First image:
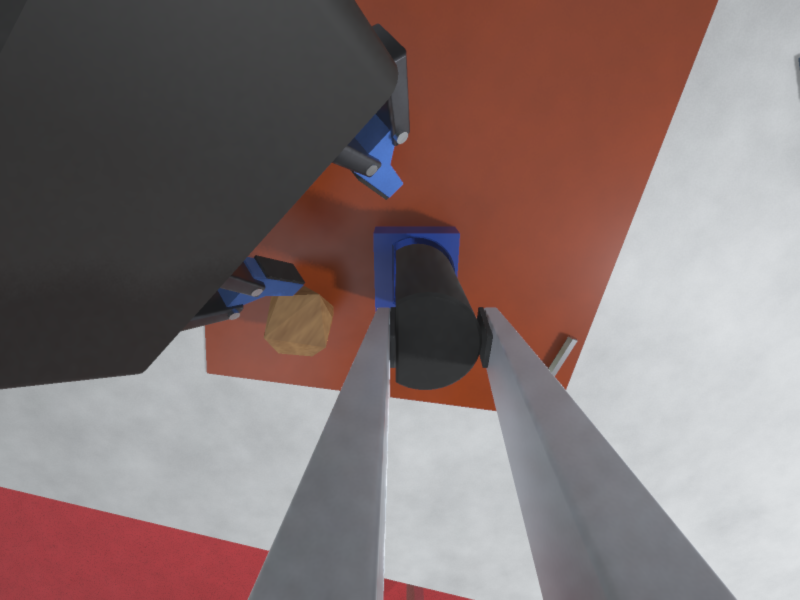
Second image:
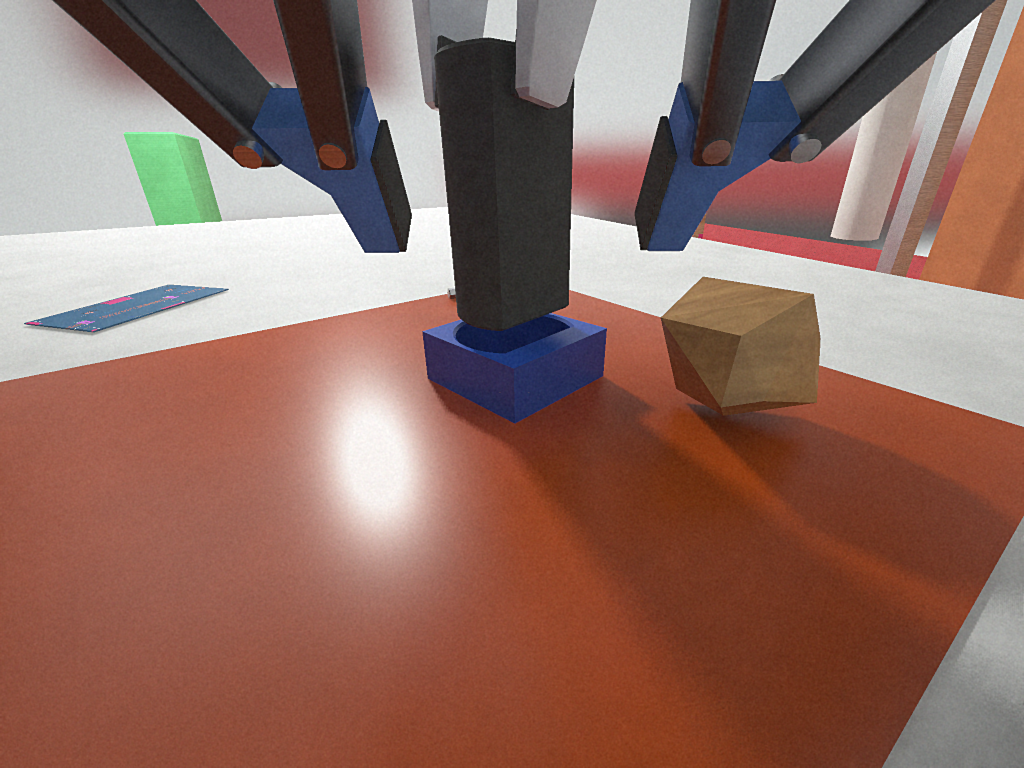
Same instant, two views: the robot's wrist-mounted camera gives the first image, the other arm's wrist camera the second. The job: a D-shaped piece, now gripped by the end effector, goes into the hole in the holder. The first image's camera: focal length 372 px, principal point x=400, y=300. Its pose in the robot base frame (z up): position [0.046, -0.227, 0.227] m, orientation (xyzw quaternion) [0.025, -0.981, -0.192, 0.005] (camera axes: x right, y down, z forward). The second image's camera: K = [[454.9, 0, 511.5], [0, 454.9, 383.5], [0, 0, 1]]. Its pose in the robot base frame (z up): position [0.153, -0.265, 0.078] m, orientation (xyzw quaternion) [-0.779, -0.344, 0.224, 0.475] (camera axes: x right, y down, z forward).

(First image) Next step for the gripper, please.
It's lined up and straight, so push it straight in.
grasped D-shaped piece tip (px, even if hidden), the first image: x=417, y=279
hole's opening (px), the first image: x=415, y=274
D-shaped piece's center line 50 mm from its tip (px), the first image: x=422, y=314
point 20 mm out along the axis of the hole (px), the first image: x=417, y=286
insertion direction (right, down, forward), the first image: [0.00, -0.38, 0.93]
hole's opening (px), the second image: x=514, y=329
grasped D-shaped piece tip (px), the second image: x=514, y=312
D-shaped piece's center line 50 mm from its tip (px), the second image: x=509, y=161
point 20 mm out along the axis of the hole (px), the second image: x=513, y=276
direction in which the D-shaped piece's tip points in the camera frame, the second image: [0.03, 0.89, 0.45]
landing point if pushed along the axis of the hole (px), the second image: x=514, y=329
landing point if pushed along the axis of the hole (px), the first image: x=416, y=275
